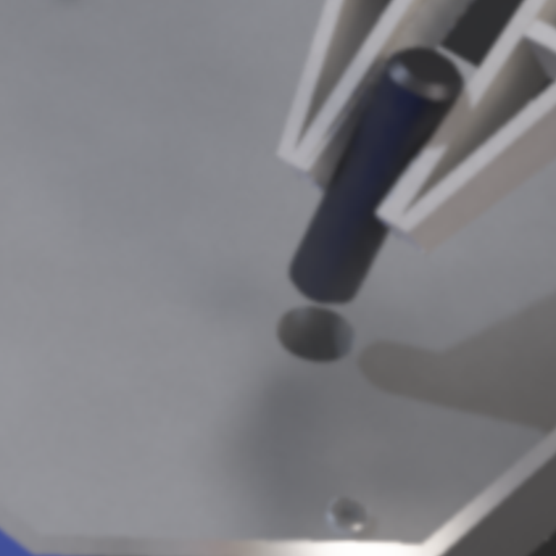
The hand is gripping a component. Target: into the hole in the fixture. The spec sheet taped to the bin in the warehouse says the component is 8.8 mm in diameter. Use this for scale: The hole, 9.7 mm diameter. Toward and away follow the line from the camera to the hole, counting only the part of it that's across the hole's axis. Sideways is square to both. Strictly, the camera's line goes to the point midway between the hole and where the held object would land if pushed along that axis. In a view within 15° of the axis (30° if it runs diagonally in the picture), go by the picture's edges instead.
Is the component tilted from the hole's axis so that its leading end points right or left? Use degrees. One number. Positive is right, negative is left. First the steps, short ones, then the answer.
Leading end at [320, 285]
30 mm back along its center line: [420, 85]
If it were straight, that would be at [376, 89]
The difference has a component of 41.1 px right
At about 9.38 px/mm, that's 41.1 / 9.38 = 4.4 mm
Its top leans asin(4.4 / 30) = 8° that way, so its leading end points left
=> -8
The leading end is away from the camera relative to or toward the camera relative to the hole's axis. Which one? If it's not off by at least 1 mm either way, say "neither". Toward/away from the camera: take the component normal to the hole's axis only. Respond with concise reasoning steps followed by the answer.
Leading end at [320, 285], hole at [315, 333]
Gap along the axis ≈ 9.6 mm
Pushed straight in, it lands at [304, 341]
Its miss has a component of 9.6 px toward the camera
Scale that way ≈ 5.72 px/mm
Offset = 9.6 / 5.72 = 1.7 mm
=> toward
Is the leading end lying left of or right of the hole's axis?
left
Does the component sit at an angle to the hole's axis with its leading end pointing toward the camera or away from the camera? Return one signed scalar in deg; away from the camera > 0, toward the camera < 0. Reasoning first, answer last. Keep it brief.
If it were straight, the component would be seen about 47° from end-on
It's seen about 53° from end-on
Its top leans 53 - 47 = 6° away from the camera, so its leading end points toward the camera
=> -6
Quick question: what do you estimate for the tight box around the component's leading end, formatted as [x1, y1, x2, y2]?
[293, 266, 347, 304]
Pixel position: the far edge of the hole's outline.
[323, 307]
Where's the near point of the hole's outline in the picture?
[308, 360]
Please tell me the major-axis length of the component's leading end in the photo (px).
57 px
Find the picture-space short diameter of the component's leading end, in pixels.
34 px
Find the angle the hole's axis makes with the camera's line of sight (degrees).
46°
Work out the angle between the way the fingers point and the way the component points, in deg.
42°
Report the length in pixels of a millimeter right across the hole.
8.3
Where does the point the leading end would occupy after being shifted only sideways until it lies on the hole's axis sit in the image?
[331, 278]
